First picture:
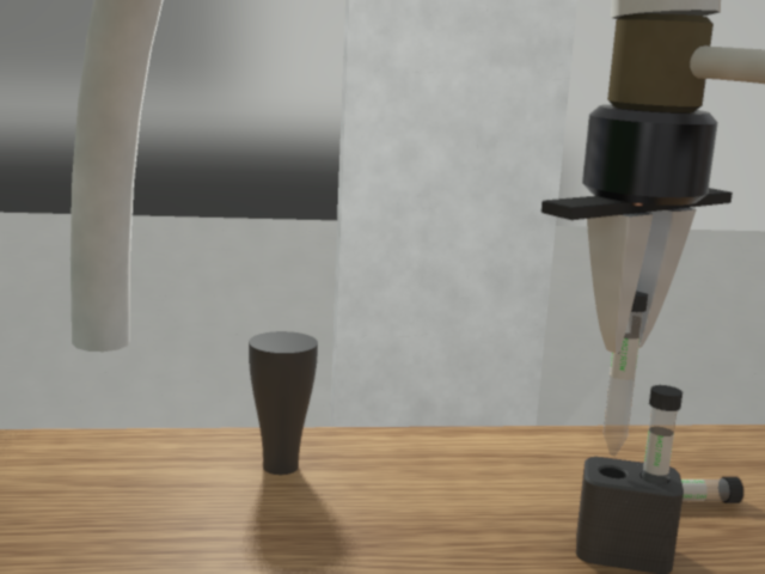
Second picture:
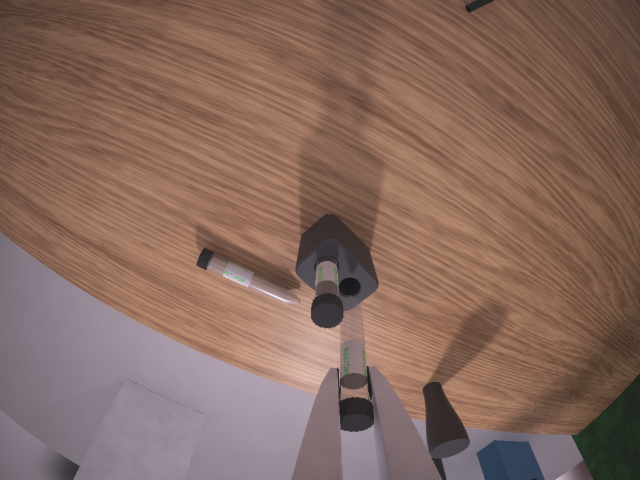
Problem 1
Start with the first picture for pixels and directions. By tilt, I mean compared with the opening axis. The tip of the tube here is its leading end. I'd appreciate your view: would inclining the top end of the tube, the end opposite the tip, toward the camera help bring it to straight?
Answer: Yes

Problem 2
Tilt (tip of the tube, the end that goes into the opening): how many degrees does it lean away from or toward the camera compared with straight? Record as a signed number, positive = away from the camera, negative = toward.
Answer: -3°

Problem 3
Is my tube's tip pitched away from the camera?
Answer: No.

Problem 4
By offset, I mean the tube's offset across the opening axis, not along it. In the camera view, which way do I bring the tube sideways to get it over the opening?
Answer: To the right

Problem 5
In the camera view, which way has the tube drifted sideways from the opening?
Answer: To the left

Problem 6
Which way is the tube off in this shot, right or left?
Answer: It's off to the left.
